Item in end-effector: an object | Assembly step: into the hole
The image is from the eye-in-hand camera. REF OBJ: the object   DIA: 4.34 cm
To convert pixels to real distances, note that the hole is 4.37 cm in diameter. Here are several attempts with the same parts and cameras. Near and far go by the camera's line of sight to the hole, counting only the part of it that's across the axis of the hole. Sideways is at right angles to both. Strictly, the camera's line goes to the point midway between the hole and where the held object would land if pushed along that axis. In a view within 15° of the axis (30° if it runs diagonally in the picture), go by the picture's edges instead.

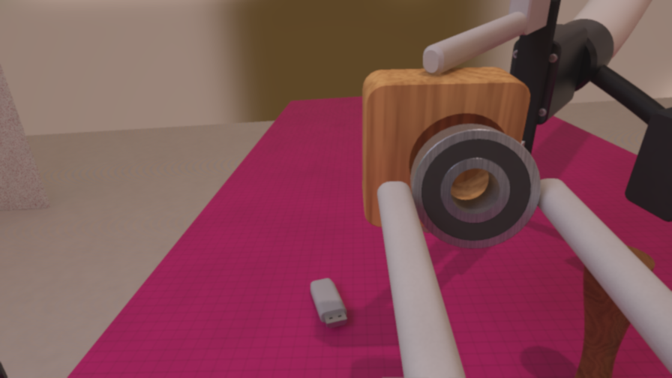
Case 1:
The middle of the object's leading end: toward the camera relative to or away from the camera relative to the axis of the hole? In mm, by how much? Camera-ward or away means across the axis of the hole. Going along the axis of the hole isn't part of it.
Toward, 3 mm
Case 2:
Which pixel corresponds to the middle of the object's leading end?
[466, 179]
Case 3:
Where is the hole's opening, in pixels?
[459, 161]
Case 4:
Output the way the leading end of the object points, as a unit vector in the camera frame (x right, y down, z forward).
[0.14, -0.25, 0.96]

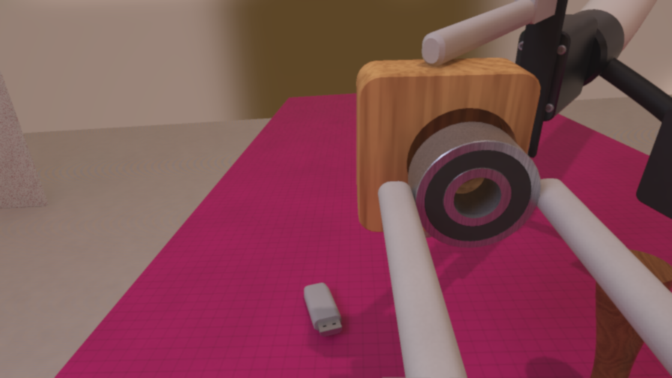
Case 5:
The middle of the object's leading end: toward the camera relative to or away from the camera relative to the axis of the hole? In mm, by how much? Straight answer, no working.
Away, 2 mm
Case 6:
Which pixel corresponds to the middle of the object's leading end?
[463, 175]
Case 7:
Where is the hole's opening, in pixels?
[461, 160]
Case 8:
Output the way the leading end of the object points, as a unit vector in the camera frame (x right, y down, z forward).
[0.01, -0.48, 0.88]

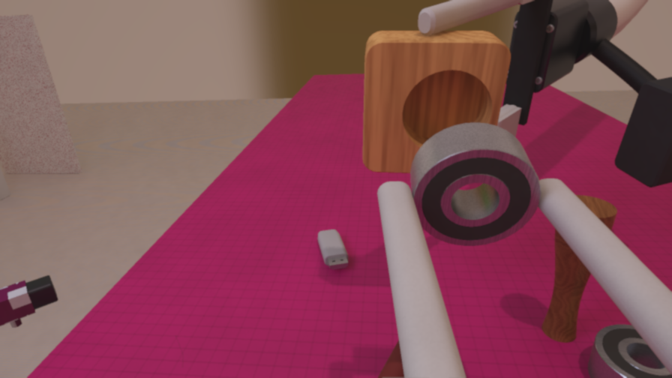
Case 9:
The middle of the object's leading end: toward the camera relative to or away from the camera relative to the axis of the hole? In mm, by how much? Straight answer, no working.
Away, 2 mm
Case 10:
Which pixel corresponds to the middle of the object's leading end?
[467, 172]
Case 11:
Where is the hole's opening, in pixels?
[446, 113]
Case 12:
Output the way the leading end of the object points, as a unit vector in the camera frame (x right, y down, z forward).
[0.10, -0.59, 0.80]

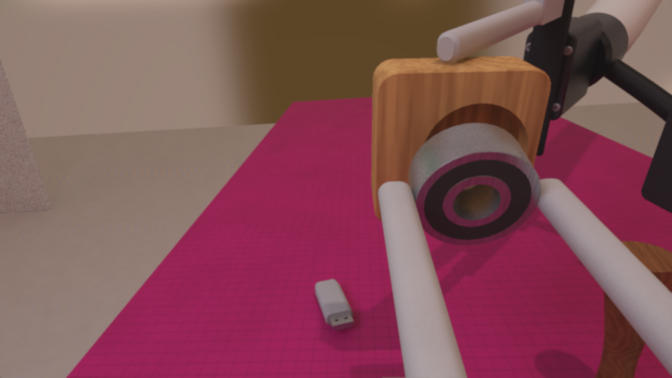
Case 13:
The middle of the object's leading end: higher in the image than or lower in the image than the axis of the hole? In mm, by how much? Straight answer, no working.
Lower, 1 mm
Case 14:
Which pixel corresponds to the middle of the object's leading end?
[464, 172]
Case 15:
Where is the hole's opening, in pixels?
[474, 154]
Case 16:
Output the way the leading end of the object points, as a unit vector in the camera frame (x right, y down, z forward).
[0.01, -0.62, 0.78]
